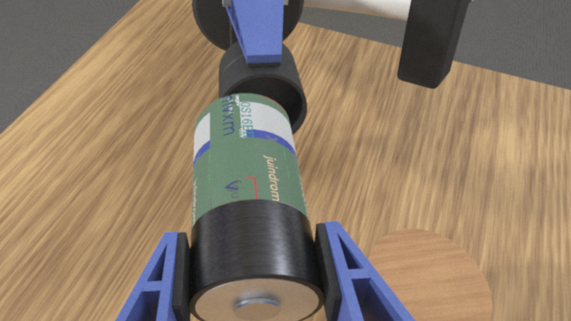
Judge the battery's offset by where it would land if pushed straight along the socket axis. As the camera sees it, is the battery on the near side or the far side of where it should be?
the near side
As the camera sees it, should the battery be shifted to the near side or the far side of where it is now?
the far side
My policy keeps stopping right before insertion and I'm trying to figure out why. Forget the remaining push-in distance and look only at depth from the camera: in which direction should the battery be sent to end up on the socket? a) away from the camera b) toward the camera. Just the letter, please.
a
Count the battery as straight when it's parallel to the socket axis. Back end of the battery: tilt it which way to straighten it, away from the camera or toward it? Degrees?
Toward the camera, 7°
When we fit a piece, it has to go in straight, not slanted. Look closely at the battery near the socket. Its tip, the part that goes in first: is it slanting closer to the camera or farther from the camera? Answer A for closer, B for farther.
A
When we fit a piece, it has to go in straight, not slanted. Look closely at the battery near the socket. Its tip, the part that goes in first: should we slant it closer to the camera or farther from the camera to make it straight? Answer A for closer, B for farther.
B
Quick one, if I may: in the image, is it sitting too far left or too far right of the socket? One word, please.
left
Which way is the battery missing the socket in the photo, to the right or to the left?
It's missing it to the left.
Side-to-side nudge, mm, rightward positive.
9 mm
